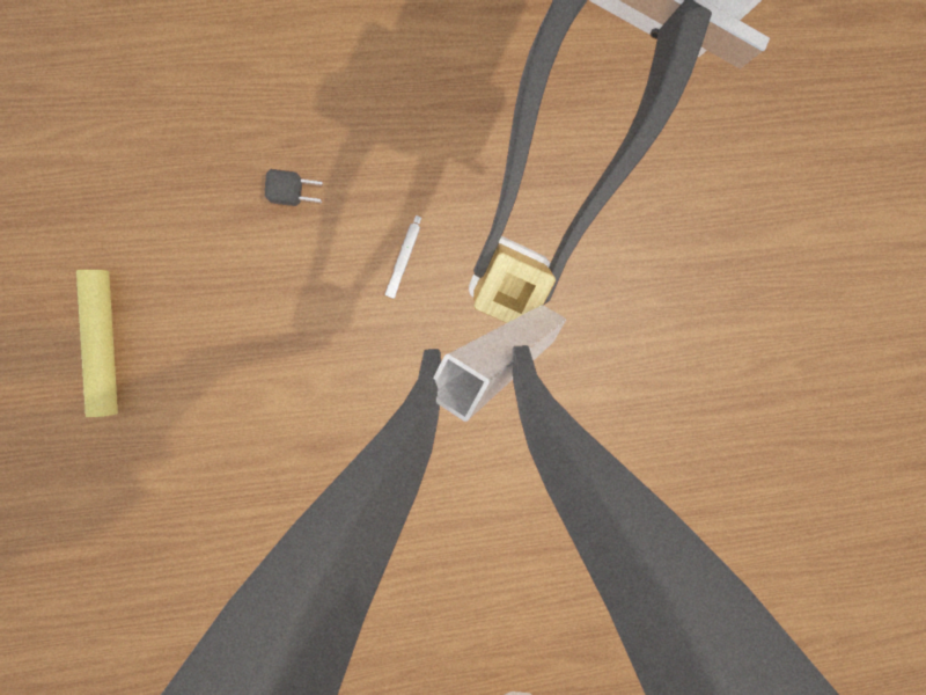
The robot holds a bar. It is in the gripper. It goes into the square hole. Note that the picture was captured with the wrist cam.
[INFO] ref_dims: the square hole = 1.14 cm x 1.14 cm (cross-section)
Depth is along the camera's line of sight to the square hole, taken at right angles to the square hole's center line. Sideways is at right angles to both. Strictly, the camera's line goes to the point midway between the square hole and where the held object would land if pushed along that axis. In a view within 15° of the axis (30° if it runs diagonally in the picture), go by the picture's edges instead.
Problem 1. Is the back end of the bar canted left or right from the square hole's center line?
Left
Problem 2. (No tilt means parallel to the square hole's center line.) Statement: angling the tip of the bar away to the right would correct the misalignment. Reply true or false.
false
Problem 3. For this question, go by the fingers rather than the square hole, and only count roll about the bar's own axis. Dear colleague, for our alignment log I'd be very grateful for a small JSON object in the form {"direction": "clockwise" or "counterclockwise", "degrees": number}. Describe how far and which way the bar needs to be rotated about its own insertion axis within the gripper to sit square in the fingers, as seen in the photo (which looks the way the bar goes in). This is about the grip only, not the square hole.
{"direction": "counterclockwise", "degrees": 30}
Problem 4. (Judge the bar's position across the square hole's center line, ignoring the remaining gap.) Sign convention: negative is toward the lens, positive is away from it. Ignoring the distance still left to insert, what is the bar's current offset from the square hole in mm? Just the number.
12.7
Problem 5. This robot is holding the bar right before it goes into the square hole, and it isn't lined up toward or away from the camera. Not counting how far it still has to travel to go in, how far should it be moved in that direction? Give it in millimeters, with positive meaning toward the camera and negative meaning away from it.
+12.7 mm
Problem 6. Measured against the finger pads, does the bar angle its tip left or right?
Right
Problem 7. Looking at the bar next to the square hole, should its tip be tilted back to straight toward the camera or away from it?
Its tip should be tilted back toward the camera.
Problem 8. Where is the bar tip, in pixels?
(546, 324)
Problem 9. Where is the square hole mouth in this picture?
(514, 293)
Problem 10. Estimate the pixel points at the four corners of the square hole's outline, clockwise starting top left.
(506, 271), (536, 285), (521, 314), (492, 301)
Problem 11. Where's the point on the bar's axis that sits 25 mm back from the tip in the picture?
(530, 335)
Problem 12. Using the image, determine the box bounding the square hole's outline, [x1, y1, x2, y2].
[492, 271, 536, 314]
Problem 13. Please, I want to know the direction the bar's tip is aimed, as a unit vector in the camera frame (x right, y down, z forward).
[0.34, -0.18, 0.92]
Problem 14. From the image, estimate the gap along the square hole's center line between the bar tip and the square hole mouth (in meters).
0.0061 m
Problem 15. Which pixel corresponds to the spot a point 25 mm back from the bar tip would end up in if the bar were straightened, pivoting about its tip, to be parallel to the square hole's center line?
(558, 349)
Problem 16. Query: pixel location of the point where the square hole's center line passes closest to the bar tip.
(515, 297)
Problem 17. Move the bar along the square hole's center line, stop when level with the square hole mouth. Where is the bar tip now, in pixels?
(544, 318)
